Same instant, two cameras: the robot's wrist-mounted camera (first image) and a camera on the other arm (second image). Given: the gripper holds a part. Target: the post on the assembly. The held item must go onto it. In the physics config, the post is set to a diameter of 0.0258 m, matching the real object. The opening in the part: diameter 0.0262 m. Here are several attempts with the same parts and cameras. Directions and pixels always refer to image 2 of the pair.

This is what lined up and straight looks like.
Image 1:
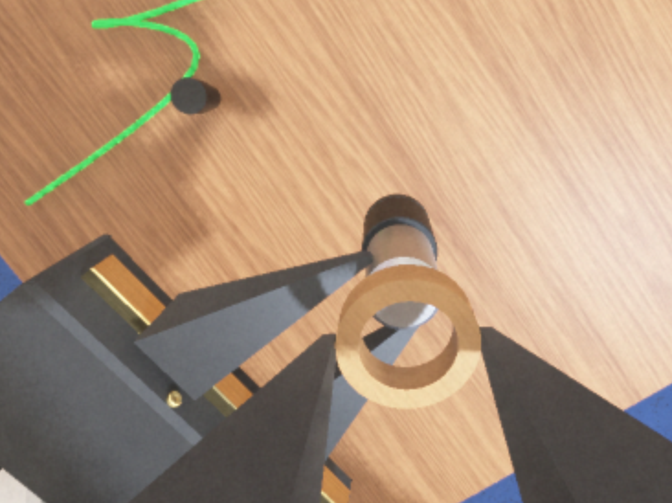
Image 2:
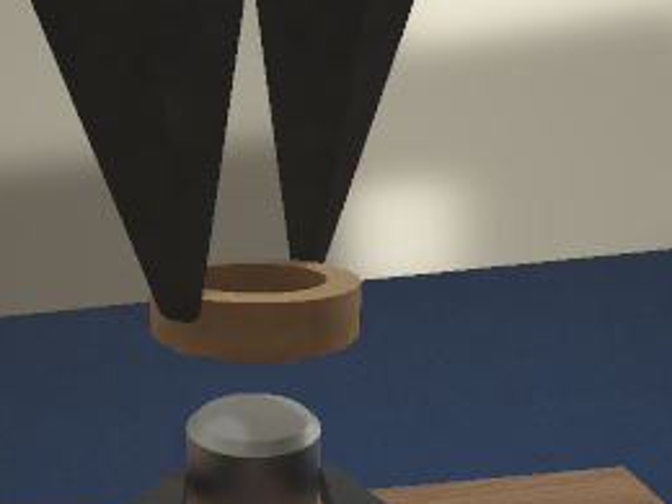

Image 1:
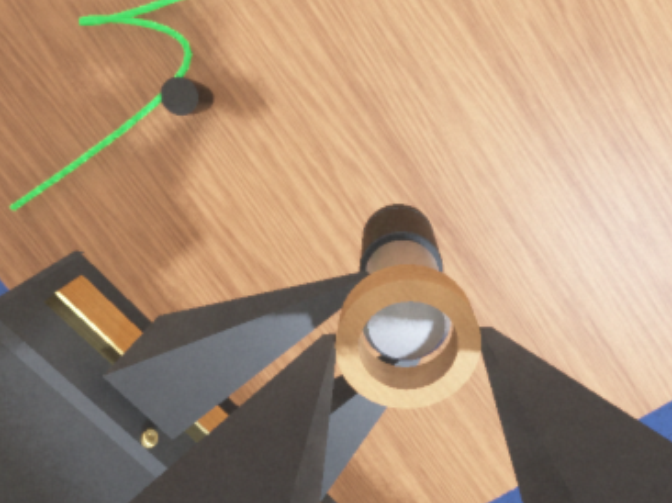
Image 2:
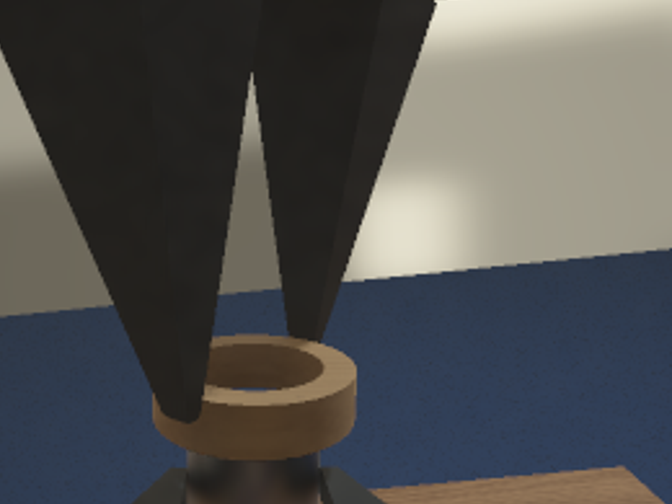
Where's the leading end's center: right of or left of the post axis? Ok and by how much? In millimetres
0.0 mm

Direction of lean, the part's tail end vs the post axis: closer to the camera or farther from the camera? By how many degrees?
0°
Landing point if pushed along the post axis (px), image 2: (253, 415)

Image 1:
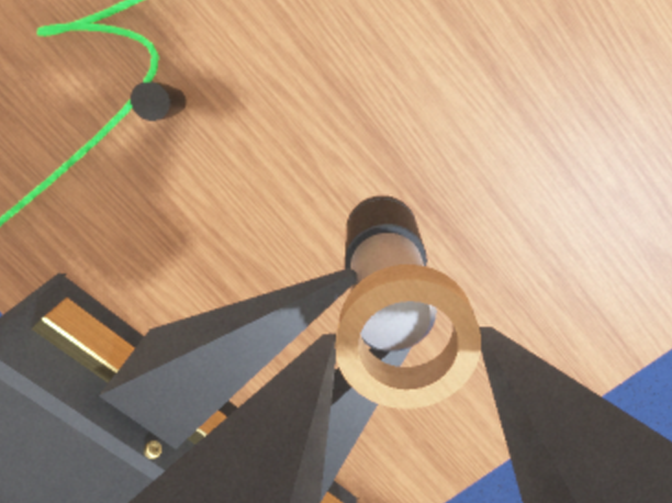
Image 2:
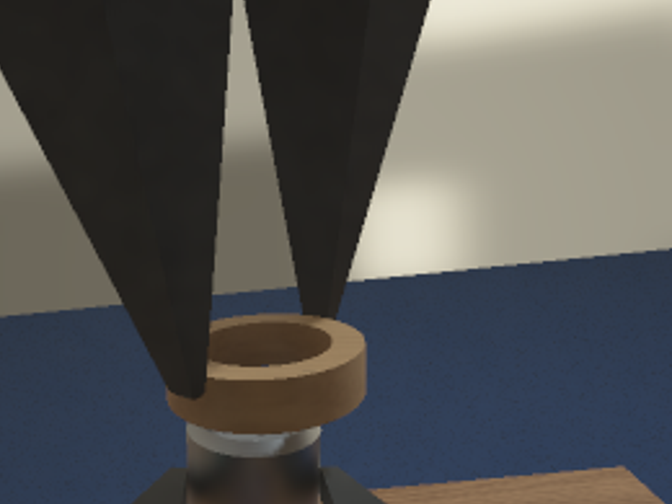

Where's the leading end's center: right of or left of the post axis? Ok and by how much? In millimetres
Right, 2.3 mm

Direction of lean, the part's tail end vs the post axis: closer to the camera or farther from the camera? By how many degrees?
Closer, 1°
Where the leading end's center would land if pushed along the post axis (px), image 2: (265, 410)
